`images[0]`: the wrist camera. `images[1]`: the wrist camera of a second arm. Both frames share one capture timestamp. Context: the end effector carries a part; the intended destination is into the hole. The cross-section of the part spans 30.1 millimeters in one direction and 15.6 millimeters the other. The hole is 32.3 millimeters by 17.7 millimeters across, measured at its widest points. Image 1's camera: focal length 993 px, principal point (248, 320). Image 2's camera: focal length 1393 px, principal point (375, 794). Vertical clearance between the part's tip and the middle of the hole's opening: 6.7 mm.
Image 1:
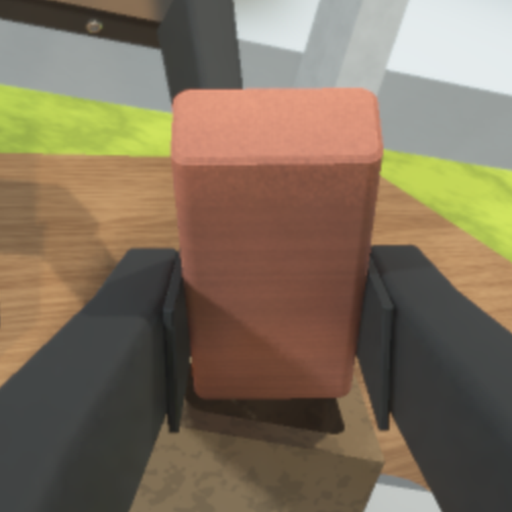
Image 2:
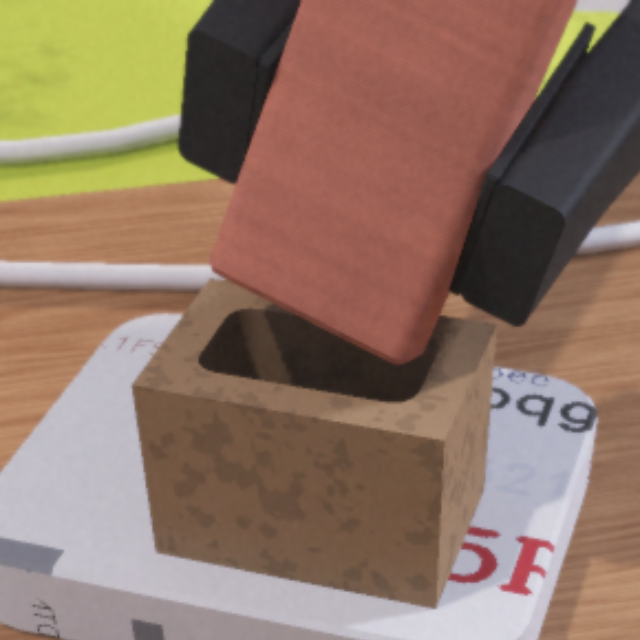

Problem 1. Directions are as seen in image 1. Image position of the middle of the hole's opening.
(263, 397)
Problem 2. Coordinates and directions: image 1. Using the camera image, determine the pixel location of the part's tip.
(272, 366)
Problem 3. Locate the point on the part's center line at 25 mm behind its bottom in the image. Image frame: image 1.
(273, 287)
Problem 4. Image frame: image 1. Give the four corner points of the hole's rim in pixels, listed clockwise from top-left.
(182, 358), (333, 386), (348, 437), (185, 408)
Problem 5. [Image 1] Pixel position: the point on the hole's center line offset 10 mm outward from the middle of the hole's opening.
(277, 354)
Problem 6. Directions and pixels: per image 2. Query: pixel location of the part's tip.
(316, 314)
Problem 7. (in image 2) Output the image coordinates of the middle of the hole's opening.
(319, 353)
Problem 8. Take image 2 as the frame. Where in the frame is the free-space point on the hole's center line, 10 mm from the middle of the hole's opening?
(317, 288)
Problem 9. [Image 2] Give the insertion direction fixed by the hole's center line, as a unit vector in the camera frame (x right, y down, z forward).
[0.00, 0.66, 0.76]
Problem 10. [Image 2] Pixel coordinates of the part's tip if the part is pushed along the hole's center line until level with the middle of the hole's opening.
(317, 357)
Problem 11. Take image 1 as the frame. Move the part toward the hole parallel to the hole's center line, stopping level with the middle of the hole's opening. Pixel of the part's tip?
(262, 394)
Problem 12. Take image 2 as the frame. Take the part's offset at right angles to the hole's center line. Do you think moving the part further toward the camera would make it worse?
Yes
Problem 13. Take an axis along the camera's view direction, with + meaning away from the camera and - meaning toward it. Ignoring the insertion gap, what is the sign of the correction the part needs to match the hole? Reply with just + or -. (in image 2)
+
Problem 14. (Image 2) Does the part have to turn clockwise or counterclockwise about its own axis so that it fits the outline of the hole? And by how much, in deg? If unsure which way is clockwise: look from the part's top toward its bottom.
1.5° counterclockwise
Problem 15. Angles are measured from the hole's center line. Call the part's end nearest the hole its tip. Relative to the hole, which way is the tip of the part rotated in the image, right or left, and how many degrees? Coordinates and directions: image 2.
Left, 24.1 degrees
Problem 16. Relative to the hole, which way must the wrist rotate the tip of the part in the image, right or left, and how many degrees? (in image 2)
Right, 24.1 degrees
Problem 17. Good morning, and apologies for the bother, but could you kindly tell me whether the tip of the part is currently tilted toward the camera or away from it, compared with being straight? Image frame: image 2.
Toward
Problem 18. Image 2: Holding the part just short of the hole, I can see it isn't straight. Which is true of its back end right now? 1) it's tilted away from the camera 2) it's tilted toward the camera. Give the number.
1
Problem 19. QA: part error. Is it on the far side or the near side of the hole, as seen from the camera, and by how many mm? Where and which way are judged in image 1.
Far side, 1 mm
